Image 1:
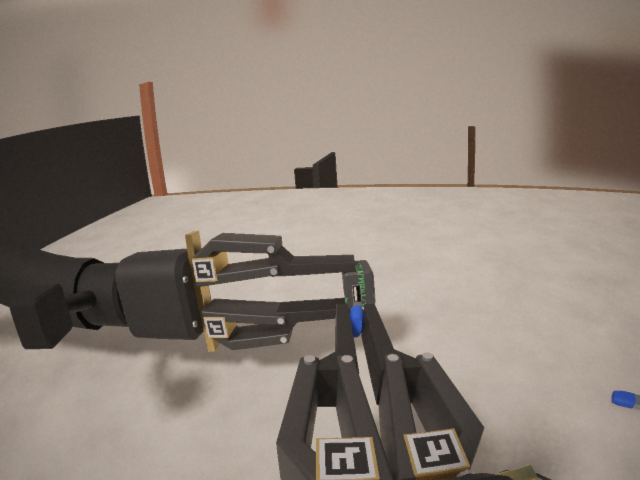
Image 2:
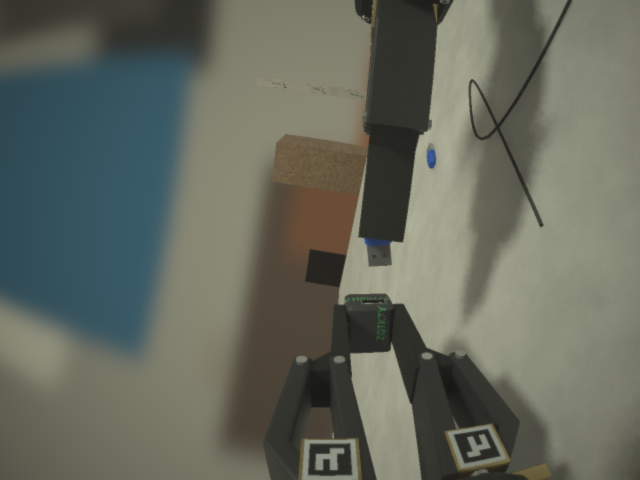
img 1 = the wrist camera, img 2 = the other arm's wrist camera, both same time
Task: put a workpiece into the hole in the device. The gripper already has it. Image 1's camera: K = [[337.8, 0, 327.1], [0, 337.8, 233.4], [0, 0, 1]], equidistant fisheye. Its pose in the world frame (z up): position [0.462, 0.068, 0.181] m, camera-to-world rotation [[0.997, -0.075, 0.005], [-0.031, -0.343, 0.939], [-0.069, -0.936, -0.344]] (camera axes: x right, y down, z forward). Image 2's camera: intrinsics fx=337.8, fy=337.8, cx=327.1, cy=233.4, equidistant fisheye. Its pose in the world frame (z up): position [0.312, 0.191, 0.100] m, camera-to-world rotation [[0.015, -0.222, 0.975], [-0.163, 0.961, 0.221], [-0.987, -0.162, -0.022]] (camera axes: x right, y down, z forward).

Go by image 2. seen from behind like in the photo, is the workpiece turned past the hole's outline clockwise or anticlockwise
clockwise
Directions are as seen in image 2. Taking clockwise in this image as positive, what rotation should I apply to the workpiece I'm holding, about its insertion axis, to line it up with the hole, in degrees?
-13°
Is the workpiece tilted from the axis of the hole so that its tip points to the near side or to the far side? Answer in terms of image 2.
far side
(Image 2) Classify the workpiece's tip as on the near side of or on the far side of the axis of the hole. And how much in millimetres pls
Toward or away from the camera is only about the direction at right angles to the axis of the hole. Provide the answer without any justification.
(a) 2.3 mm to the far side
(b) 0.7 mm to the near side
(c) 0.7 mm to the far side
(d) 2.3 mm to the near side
d
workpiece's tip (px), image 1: (356, 311)
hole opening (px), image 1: (357, 294)
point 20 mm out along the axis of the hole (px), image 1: (360, 305)
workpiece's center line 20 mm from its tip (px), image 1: (356, 321)
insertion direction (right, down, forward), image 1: [-0.02, -0.18, 0.98]
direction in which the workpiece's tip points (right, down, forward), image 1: [0.09, -0.06, 0.99]
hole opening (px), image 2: (373, 301)
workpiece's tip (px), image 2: (380, 264)
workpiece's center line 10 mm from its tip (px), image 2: (378, 246)
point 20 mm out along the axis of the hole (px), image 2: (375, 266)
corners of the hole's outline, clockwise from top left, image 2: (361, 299), (383, 299), (385, 302), (362, 303)
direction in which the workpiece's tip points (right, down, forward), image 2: [0.14, 0.94, 0.32]
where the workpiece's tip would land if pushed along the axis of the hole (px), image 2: (378, 303)
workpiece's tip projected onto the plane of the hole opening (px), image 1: (353, 297)
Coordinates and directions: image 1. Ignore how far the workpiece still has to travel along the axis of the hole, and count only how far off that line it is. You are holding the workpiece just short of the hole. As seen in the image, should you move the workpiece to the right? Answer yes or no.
Yes
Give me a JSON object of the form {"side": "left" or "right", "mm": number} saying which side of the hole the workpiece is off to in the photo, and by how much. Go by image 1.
{"side": "left", "mm": 3.1}
